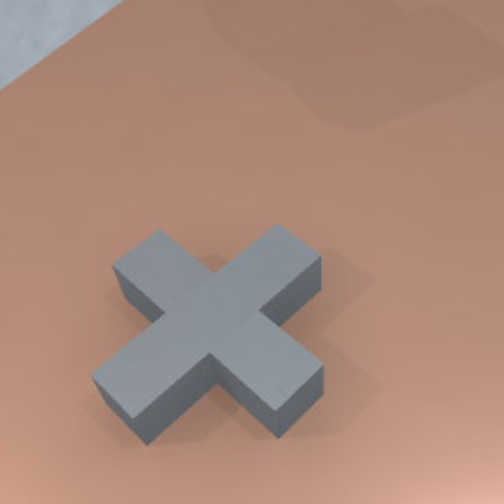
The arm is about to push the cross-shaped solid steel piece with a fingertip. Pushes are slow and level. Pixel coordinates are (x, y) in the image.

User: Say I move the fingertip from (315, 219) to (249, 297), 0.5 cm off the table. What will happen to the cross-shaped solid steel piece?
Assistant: It slides along with almost no turn.
